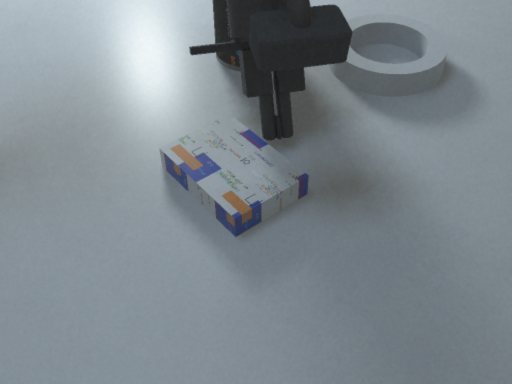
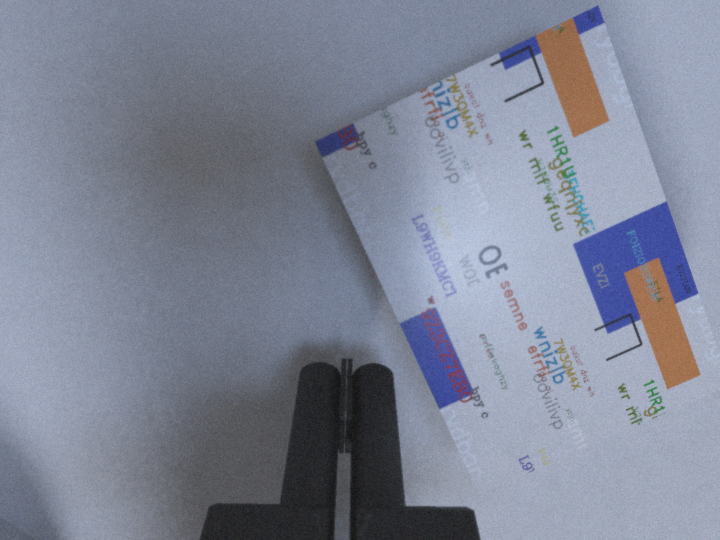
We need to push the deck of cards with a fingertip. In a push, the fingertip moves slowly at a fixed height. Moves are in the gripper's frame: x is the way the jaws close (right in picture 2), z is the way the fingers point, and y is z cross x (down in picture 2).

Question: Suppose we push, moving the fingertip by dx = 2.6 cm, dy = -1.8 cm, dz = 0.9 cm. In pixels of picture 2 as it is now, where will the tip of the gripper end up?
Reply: (447, 304)

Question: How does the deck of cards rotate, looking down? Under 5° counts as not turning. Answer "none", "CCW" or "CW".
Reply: none
